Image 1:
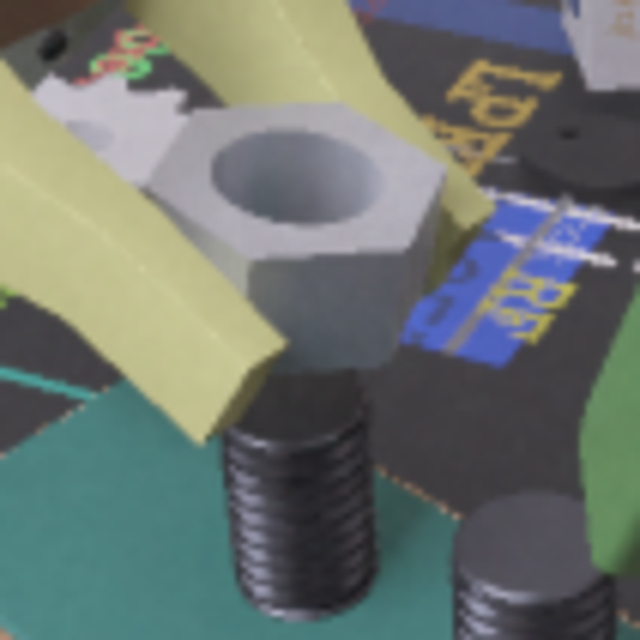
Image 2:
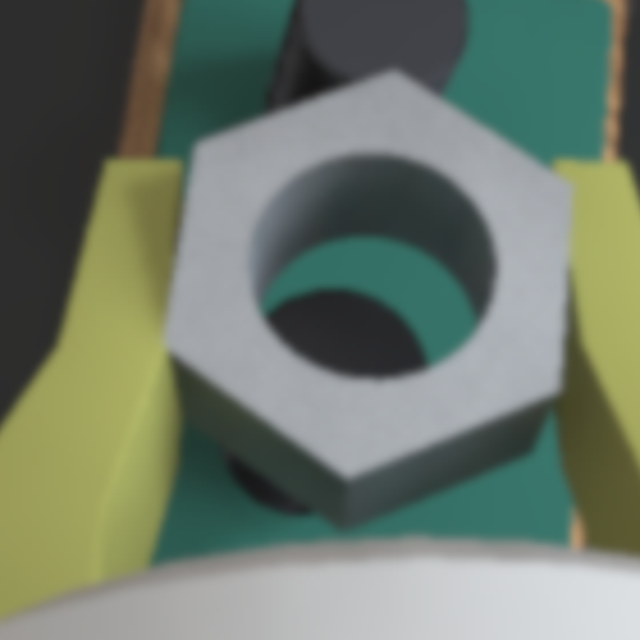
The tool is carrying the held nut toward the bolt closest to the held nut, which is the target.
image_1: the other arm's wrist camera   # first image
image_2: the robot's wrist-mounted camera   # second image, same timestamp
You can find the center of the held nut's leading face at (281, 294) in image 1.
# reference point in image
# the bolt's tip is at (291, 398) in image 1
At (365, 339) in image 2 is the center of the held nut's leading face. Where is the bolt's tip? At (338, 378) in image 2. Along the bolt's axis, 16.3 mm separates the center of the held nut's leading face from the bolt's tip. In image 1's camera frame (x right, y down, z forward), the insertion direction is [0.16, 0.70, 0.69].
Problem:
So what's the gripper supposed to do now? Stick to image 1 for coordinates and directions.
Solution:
Tilt the held nut's rear end 10 deg left, pivoting on its leading end. Then slide it straight on.
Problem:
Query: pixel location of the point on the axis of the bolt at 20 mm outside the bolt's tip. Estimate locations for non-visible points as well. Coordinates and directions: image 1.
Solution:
(280, 270)
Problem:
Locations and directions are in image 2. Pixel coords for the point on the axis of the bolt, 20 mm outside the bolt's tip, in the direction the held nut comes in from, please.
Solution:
(371, 327)
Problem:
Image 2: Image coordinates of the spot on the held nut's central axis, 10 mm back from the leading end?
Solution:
(369, 296)
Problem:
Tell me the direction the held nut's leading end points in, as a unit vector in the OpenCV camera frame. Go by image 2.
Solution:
[0.01, 0.36, 0.93]
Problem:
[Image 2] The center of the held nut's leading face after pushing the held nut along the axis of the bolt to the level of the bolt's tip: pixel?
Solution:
(339, 379)
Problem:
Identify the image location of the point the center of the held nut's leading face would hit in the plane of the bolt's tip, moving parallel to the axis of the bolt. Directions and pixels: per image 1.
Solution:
(290, 398)
